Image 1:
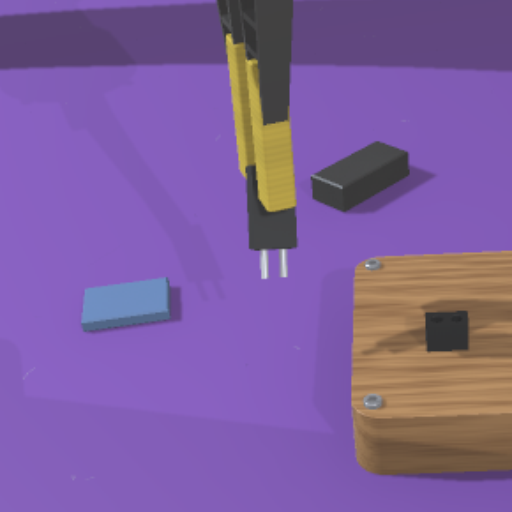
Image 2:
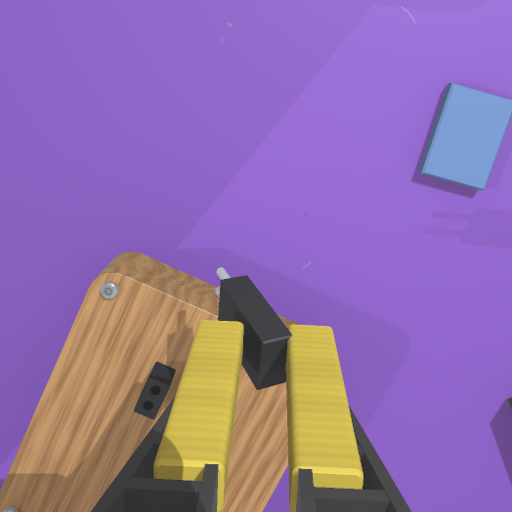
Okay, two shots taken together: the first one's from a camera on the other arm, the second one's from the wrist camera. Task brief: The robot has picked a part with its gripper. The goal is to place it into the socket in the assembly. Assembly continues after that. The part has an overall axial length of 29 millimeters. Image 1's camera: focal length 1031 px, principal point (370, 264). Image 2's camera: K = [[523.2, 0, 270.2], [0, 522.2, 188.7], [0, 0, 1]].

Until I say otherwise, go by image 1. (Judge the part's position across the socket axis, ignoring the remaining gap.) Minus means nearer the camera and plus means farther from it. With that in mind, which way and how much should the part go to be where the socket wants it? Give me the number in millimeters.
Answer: -3.8 mm
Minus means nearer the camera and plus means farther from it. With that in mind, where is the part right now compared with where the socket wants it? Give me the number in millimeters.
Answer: +3.8 mm
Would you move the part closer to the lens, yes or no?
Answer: Yes
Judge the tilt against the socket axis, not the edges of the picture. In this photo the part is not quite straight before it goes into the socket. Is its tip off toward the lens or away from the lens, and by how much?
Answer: Toward the lens, 29°
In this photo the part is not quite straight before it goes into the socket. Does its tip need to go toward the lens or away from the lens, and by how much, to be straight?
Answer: Away from the lens, 29°
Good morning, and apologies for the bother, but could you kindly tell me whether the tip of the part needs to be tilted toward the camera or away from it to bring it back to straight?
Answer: Away
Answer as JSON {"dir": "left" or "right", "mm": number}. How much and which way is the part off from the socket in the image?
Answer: {"dir": "left", "mm": 44.1}
